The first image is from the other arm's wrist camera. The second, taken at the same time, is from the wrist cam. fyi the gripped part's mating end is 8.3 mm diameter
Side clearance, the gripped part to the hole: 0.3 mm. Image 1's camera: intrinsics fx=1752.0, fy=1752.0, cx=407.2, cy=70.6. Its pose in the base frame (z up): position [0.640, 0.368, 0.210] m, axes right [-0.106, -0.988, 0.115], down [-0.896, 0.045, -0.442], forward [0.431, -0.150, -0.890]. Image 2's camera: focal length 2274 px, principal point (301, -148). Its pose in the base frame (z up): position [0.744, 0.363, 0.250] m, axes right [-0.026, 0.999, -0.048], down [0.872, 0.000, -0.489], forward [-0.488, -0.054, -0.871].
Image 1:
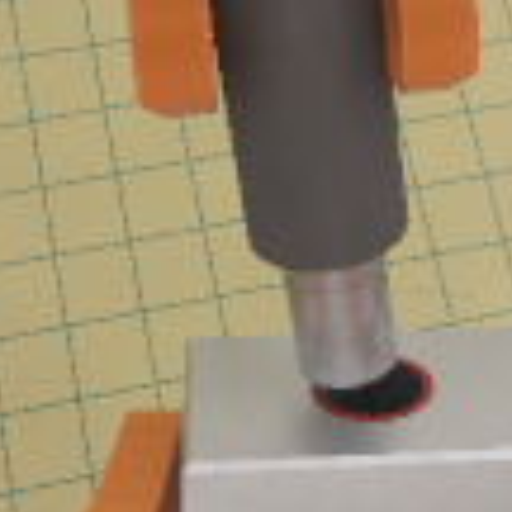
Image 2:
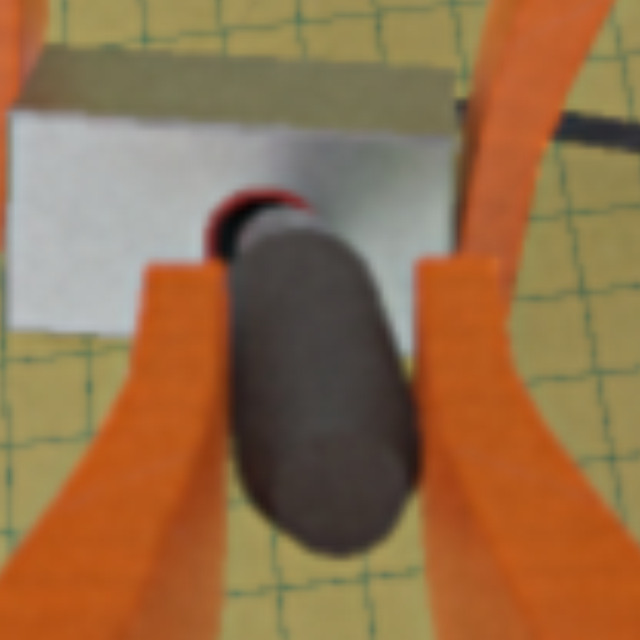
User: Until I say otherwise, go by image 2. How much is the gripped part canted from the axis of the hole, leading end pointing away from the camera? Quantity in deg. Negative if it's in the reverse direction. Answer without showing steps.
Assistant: 5

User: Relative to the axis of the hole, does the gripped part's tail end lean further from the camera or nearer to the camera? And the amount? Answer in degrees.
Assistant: Nearer, 5 degrees

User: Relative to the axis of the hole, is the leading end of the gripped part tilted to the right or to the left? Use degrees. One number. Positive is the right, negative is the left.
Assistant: -7

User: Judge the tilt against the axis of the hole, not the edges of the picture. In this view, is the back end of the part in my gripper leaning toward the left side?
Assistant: No

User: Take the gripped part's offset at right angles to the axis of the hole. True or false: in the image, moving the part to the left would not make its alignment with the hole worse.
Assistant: True

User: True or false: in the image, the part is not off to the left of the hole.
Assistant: True

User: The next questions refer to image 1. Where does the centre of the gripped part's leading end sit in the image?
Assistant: (349, 368)

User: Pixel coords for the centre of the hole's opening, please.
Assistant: (372, 386)

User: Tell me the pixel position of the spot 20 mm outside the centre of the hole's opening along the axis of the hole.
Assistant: (374, 171)

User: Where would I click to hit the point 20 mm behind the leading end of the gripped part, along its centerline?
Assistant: (318, 161)

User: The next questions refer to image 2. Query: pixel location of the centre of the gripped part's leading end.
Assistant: (285, 251)

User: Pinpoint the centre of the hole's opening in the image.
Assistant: (263, 245)

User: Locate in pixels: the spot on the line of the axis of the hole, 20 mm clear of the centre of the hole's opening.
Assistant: (245, 345)

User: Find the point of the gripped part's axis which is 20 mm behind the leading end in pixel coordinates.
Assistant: (304, 336)

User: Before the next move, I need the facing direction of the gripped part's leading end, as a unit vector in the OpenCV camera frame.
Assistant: [-0.08, -0.14, 0.99]

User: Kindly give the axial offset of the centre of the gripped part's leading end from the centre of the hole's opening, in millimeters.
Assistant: 2.2 mm

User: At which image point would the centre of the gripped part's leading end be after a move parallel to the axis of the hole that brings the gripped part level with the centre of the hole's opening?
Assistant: (286, 241)

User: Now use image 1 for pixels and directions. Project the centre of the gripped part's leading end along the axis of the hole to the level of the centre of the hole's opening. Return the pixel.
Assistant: (349, 390)

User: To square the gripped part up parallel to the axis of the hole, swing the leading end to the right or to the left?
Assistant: Left

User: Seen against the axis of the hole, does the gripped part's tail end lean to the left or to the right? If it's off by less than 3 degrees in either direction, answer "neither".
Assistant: Left

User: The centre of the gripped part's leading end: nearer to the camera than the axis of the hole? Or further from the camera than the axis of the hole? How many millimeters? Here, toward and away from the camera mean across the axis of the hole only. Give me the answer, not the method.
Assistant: Nearer, 0.6 mm
